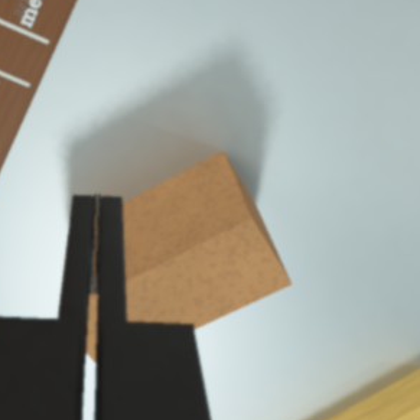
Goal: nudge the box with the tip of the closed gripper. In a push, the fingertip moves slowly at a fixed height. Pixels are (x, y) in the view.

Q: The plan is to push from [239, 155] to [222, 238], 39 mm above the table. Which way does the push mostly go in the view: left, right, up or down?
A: down

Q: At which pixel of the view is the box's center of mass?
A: [166, 255]

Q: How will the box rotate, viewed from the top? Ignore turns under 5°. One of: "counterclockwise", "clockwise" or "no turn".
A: clockwise
